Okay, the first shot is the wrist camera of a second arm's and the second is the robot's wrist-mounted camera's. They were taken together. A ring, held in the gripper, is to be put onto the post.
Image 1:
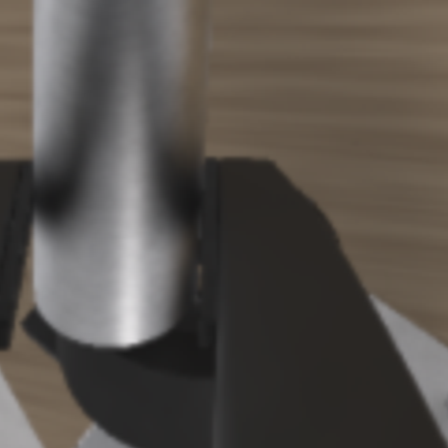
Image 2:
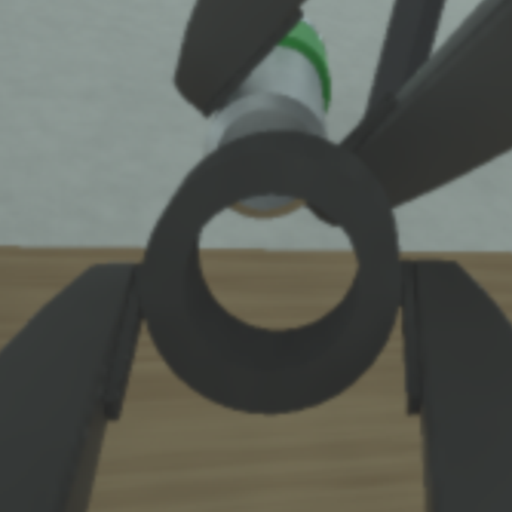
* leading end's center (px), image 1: [205, 255]
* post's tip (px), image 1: [116, 295]
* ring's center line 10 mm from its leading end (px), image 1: [199, 315]
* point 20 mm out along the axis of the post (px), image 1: [113, 426]
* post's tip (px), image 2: [266, 158]
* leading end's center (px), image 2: [279, 248]
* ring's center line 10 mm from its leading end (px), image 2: [274, 273]
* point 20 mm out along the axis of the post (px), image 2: [261, 195]
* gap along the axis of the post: 0.13 cm
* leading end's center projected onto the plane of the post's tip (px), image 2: [280, 246]
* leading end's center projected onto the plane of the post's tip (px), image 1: [205, 246]

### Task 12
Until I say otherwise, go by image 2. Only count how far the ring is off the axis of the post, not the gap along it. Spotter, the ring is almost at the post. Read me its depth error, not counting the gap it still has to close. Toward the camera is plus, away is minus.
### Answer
-12.7 mm

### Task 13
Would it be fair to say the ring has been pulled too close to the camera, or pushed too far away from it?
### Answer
pushed

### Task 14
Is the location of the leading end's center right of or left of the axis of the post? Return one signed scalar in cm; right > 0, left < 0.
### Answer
0.31

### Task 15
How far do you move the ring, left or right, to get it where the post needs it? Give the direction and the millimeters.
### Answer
3.1 mm left

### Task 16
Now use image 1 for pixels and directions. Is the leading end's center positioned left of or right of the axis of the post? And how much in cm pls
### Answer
1.04 cm right

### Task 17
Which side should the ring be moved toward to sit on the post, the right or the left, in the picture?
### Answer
left
